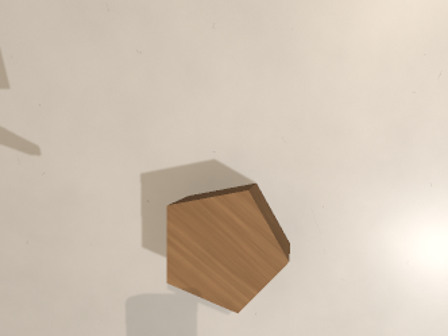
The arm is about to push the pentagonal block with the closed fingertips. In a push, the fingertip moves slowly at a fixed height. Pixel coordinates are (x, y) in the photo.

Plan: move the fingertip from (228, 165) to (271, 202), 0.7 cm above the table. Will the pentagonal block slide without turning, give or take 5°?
No.
